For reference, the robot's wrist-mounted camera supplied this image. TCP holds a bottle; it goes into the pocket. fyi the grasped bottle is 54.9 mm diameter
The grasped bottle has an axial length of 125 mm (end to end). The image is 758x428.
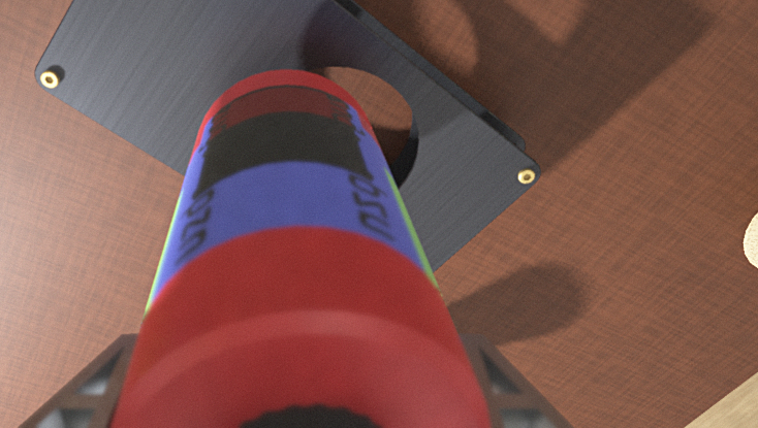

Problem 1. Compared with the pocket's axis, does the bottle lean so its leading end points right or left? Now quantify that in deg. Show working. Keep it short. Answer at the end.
Leading end at (286, 153)
50 mm back along its center line: (291, 238)
If it were straight, that would be at (273, 254)
The difference has a component of 17.9 px right
At about 4.21 px/mm, that's 17.9 / 4.21 = 4.3 mm
Its tail end leans asin(4.3 / 50) = 5° that way, so its leading end points left
Answer: 5° left

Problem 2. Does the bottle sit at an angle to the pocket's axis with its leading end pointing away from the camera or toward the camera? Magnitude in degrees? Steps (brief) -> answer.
If it were straight, the bottle would be seen about 29° from end-on
It's seen about 24° from end-on
Its tail end leans 29 - 24 = 5° toward the camera, so its leading end points away from the camera
Answer: 5° away

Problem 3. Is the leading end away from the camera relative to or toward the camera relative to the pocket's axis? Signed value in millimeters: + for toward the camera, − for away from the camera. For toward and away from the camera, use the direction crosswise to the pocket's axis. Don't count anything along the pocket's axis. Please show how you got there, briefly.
Leading end at (286, 153), pocket at (335, 146)
Gap along the axis ≈ 15.0 mm
Pushed straight in, it lands at (289, 132)
Its miss has a component of 11.7 px toward the camera
Scale that way ≈ 2.65 px/mm
Offset = 11.7 / 2.65 = 4.4 mm
Answer: 4.4
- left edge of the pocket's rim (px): (251, 141)
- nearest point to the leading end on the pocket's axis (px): (335, 169)
